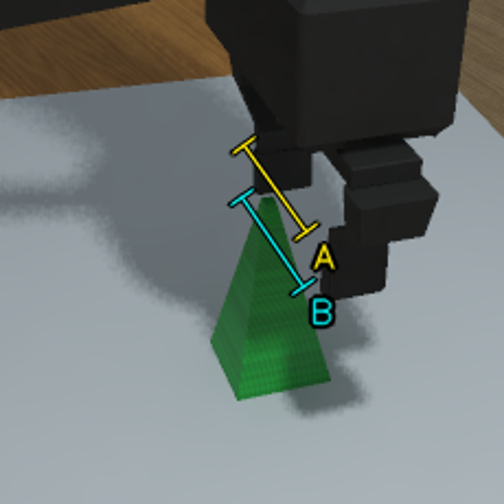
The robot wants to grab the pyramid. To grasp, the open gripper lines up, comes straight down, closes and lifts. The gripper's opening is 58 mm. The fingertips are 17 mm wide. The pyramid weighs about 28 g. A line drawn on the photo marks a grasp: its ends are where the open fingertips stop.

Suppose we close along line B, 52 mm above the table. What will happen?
It's held firmly, and lifts cleanly.
